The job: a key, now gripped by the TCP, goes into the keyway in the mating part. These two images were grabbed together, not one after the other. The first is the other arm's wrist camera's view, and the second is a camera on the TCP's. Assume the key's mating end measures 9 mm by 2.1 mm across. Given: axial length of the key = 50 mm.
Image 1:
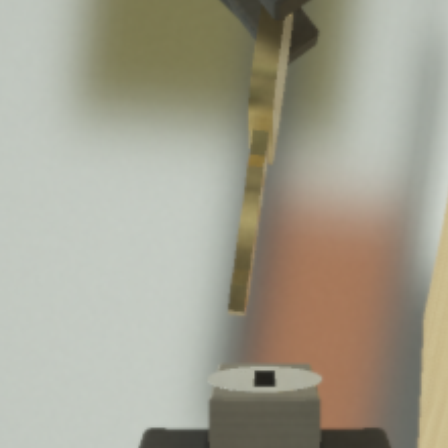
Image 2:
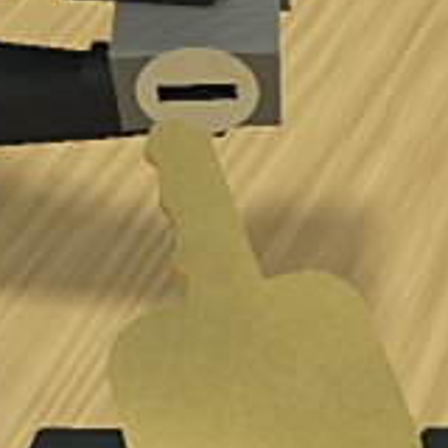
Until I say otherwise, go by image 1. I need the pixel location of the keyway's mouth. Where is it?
(264, 378)
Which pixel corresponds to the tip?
(236, 313)
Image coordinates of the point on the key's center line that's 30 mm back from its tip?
(267, 95)
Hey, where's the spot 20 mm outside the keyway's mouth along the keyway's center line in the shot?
(264, 225)
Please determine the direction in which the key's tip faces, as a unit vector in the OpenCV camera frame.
[-0.13, 0.97, -0.20]
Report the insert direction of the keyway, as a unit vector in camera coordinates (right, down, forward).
[0.00, 0.99, 0.11]
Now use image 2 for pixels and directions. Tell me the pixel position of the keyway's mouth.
(197, 92)
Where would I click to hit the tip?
(163, 127)
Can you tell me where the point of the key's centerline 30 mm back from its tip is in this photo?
(241, 355)
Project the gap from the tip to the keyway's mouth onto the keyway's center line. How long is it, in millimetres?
9.1 mm
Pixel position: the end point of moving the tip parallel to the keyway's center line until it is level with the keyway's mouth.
(168, 72)
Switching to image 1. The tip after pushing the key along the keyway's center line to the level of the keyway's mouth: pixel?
(236, 384)
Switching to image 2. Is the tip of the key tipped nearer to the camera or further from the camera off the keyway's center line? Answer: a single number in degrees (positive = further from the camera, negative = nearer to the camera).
-5
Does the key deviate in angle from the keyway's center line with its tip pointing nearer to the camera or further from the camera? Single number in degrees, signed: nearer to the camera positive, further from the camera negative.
5
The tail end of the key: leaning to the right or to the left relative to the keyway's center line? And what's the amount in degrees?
right, 19°
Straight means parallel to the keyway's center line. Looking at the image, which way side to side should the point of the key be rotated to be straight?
Right
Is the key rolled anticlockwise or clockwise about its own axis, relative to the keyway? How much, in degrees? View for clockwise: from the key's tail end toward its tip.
clockwise, 1°
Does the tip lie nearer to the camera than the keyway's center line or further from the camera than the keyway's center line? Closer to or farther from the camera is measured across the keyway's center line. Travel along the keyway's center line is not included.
nearer
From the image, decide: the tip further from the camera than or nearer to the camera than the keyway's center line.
nearer
